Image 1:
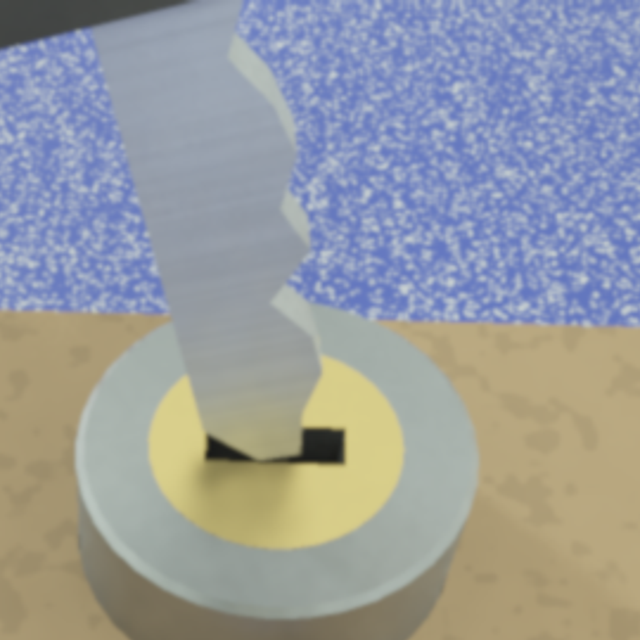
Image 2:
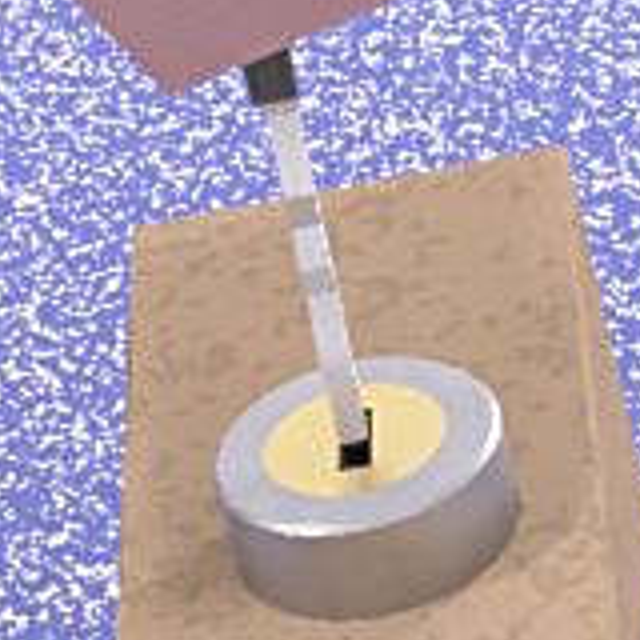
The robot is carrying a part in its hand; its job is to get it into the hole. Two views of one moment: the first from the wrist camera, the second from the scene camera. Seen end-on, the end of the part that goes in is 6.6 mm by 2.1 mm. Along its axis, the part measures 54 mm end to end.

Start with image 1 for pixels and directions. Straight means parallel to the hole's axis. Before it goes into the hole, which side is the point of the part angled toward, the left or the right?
It's angled toward the right.
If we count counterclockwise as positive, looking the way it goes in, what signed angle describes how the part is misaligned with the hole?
5°
